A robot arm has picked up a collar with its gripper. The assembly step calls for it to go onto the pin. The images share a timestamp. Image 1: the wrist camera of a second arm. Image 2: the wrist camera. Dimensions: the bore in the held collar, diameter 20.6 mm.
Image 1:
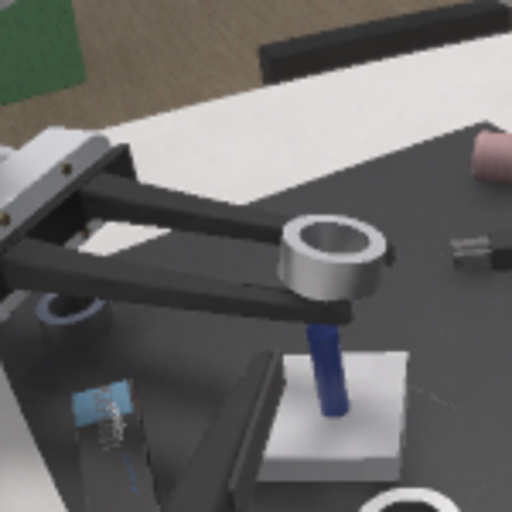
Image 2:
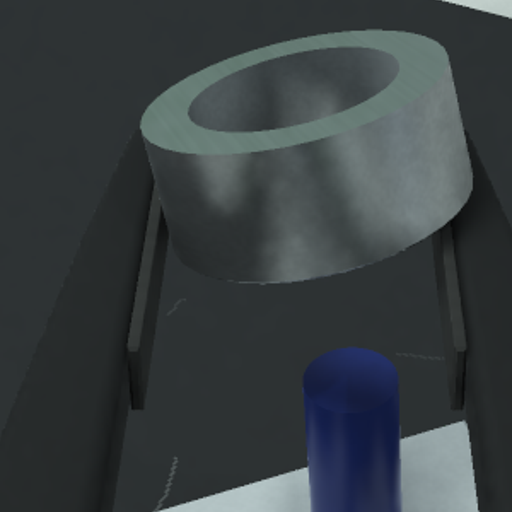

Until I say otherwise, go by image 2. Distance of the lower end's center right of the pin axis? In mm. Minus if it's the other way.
-1.9
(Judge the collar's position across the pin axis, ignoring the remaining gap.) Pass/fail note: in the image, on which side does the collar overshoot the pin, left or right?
Left
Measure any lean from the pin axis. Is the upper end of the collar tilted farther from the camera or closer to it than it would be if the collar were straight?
farther
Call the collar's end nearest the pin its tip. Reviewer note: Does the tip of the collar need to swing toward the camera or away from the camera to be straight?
The tip needs to swing 11.1° away from the camera.
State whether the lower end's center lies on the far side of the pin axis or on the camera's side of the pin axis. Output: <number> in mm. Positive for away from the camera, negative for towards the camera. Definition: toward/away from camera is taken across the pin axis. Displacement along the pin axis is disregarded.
4.0
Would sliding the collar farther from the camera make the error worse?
Yes
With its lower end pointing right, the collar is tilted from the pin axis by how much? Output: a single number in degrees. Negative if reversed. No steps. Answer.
9.8
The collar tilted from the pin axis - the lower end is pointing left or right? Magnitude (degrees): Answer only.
9.8 degrees right
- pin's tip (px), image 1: (322, 329)
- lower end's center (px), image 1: (329, 277)
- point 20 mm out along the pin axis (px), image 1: (313, 273)
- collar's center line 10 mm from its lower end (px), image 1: (333, 246)
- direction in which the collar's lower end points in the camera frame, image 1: [-0.20, 0.87, 0.44]
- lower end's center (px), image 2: (322, 208)
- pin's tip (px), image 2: (350, 379)
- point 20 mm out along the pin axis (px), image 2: (343, 216)
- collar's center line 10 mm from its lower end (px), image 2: (299, 114)
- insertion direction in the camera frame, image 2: [0.05, 0.89, 0.46]
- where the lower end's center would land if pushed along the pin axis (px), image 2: (330, 353)
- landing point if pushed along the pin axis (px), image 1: (336, 327)
